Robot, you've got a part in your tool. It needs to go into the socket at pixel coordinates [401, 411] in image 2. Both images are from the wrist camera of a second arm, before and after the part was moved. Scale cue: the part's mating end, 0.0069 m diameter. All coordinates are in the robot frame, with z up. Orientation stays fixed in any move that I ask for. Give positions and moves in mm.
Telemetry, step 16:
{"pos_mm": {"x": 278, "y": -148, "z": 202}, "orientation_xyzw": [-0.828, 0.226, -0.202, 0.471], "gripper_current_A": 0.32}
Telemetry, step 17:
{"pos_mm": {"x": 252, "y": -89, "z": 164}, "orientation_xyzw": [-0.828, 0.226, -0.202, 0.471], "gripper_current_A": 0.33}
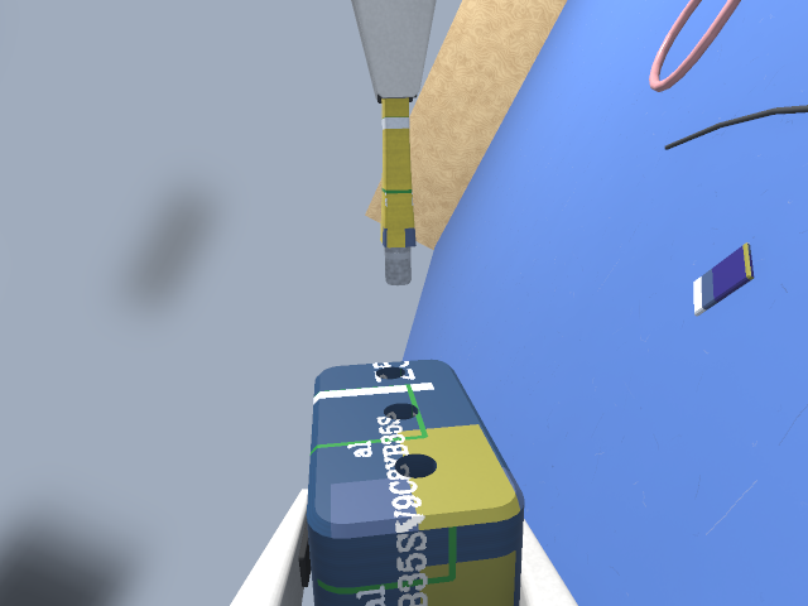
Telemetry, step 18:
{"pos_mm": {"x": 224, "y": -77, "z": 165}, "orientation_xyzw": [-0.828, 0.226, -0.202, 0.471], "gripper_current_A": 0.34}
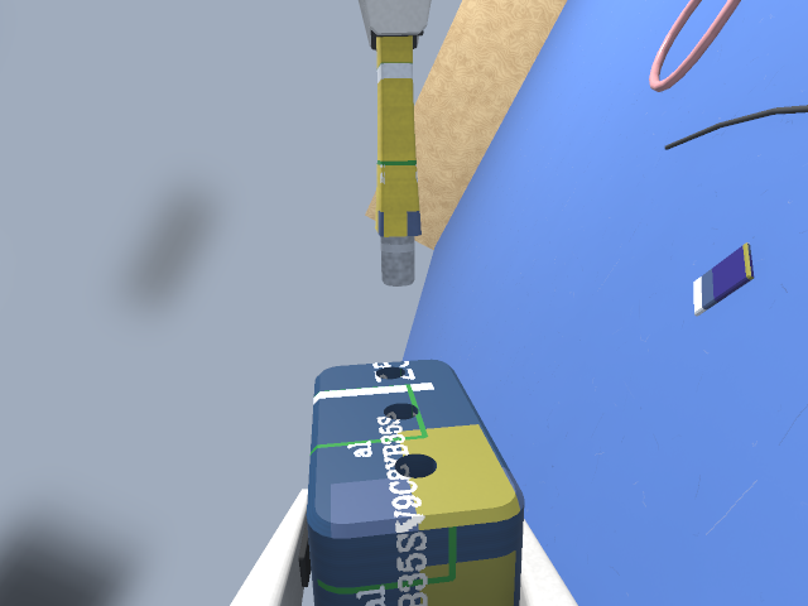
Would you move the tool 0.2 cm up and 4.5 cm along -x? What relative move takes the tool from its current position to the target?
{"x": -45, "y": 0, "z": 2}
